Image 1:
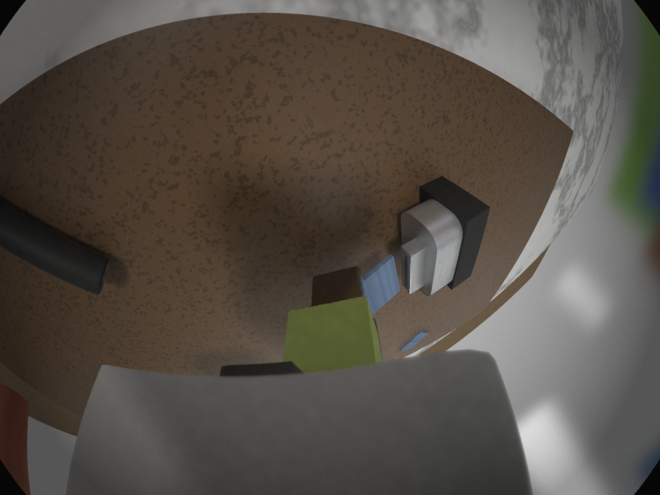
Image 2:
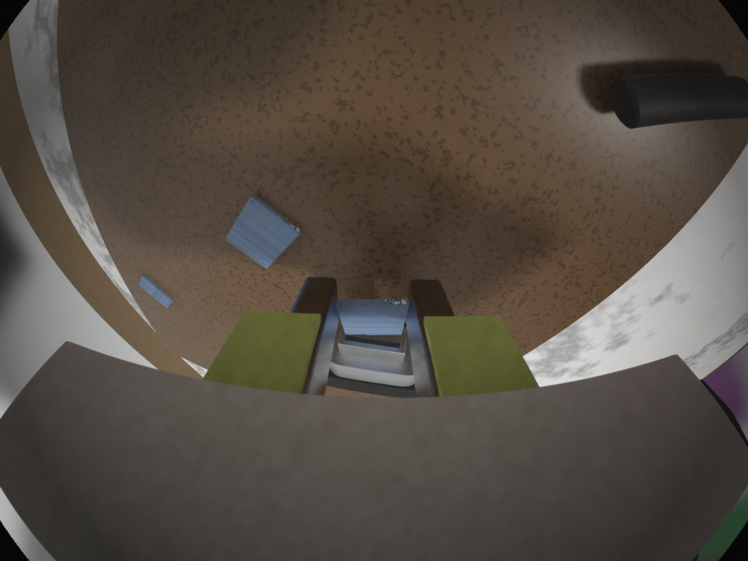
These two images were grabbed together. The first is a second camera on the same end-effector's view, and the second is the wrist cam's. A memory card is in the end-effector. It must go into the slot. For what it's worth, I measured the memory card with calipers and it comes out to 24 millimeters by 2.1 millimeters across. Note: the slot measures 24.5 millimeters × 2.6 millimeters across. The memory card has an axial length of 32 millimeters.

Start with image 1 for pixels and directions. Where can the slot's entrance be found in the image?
[405, 272]

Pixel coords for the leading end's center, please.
[395, 273]

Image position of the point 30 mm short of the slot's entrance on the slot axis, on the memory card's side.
[349, 304]

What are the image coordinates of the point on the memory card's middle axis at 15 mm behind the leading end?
[372, 293]

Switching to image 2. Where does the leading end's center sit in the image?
[373, 332]

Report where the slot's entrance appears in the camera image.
[372, 341]

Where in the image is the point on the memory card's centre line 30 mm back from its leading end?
[372, 304]

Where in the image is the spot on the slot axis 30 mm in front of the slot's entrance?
[373, 300]

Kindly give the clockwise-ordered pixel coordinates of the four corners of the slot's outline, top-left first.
[345, 334], [400, 342], [399, 348], [344, 339]

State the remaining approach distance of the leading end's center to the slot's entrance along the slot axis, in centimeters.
0.42 cm

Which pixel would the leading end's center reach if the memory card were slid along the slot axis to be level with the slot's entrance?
[373, 337]

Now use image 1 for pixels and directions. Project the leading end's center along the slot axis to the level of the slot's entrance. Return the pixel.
[403, 269]

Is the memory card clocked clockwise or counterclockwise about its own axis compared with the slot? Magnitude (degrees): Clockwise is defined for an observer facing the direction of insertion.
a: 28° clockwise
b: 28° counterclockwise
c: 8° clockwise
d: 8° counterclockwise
d

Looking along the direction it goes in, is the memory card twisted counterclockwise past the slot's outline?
Yes.

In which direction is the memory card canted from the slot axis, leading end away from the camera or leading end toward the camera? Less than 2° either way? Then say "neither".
Away

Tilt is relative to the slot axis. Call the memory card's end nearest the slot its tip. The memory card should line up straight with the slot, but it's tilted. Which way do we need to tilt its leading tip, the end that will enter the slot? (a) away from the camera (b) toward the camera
b

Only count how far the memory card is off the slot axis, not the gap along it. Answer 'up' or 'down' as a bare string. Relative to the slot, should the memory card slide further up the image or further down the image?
down

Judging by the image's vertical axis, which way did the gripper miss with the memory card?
Up

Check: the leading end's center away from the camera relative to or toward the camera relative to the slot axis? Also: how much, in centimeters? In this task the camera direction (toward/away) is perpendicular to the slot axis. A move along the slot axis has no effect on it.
Away, 0.11 cm

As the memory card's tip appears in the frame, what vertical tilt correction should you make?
Tip tilted down

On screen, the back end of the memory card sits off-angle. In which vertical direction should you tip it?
Up

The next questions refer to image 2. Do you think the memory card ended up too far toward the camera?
No

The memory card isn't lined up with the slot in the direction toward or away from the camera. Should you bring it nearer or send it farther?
Nearer
